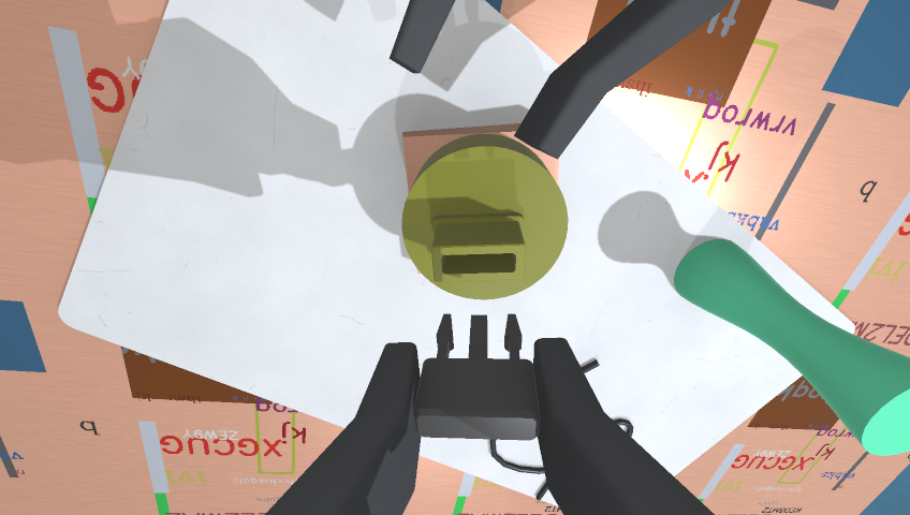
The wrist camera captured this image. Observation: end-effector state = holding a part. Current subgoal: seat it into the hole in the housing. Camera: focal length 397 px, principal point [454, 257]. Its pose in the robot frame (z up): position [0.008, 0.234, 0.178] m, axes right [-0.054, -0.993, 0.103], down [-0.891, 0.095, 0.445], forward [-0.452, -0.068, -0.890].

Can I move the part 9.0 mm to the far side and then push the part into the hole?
Not yet. That move goes the wrong way. Tilt the part's back end 2.1° right and 2.8° to the near side, pivoting on its tip. Shift the part 9.0 mm to the near side. Then push it straight in.
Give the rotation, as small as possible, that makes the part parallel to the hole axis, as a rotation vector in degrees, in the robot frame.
[2, 3, 0]
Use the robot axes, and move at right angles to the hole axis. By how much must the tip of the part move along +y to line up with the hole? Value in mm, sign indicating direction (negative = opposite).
-0.2
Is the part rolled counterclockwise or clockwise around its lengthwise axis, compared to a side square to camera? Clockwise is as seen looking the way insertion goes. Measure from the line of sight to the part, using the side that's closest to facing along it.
counterclockwise
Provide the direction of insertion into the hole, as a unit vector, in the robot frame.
[0.00, -0.14, -0.99]
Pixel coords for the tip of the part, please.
[479, 322]
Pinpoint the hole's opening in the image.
[478, 263]
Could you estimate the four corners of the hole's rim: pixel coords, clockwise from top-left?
[440, 255], [516, 253], [515, 272], [442, 274]
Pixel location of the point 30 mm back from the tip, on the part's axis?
[476, 405]
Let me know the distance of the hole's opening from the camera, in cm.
13.0 cm
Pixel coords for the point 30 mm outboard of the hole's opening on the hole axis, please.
[480, 317]
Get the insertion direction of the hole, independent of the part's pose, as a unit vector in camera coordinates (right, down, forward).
[0.04, -0.45, 0.89]
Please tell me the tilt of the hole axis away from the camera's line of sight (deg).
27.9°
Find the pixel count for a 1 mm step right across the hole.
3.1
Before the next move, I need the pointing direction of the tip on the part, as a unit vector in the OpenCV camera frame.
[0.08, -0.50, 0.86]
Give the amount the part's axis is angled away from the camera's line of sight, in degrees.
39.1°
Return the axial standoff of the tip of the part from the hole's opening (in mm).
19.6 mm
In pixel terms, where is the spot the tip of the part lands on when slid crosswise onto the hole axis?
[479, 296]
